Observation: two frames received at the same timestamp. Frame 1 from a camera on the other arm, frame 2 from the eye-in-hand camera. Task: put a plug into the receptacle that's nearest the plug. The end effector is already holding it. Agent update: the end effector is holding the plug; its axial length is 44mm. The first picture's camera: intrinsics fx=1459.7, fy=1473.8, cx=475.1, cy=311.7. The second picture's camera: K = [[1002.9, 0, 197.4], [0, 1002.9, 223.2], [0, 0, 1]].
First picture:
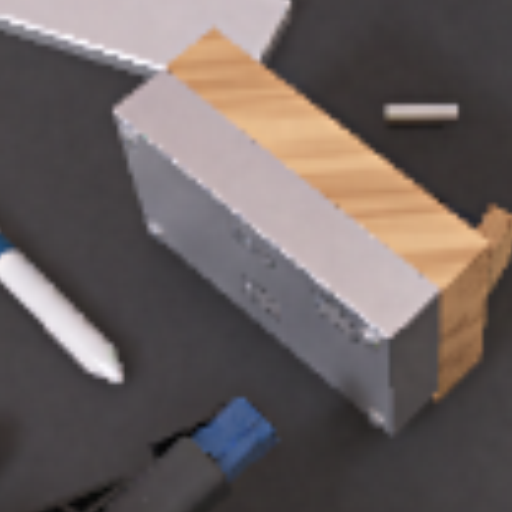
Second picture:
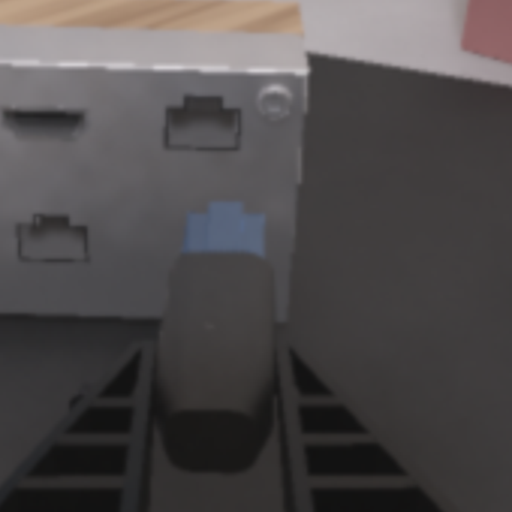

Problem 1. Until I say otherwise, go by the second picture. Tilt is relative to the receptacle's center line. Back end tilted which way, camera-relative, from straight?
Away from the camera.
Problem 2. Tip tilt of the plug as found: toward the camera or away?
As found, the tip is tilted 2° toward the camera.
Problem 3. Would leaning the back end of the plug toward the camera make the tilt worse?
No
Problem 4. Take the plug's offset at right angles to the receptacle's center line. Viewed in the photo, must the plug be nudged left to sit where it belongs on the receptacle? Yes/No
Yes
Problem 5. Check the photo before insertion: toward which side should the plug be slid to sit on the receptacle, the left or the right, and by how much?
The left, 4.4 mm
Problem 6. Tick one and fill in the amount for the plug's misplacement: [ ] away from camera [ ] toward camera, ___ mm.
Away from camera, 2.4 mm
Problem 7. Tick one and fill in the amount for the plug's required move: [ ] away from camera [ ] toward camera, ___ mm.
Toward camera, 2.4 mm
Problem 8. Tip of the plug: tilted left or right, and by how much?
Right by 2°
